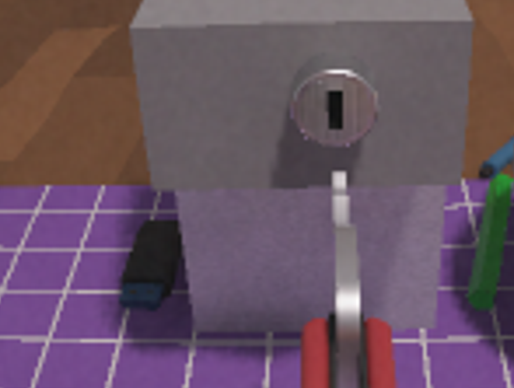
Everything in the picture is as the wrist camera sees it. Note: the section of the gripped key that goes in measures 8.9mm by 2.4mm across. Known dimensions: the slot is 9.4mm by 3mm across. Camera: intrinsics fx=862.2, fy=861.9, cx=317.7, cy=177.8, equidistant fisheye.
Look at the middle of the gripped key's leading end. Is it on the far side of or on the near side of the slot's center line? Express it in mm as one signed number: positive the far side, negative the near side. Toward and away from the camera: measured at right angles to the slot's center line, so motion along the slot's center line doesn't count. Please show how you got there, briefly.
Leading end at (338, 177), slot at (335, 110)
Gap along the axis ≈ 11.8 mm
Pushed straight in, it lands at (337, 147)
Its miss has a component of 37.3 px to the far side
Scale that way ≈ 4.09 px/mm
Offset = 37.3 / 4.09 = 9.1 mm
Answer: 9.1

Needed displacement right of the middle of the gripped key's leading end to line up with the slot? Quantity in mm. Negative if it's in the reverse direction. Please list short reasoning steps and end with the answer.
Leading end at (338, 177), slot at (335, 110)
Gap along the axis ≈ 11.8 mm
Pushed straight in, it lands at (337, 147)
Its miss has a component of 1.2 px right
Scale that way ≈ 4.73 px/mm
Offset = 1.2 / 4.73 = 0.3 mm
Answer: -0.3
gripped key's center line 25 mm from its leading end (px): (342, 254)
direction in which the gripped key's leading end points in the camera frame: [-0.01, -0.55, 0.83]
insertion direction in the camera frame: [0.00, -0.55, 0.83]
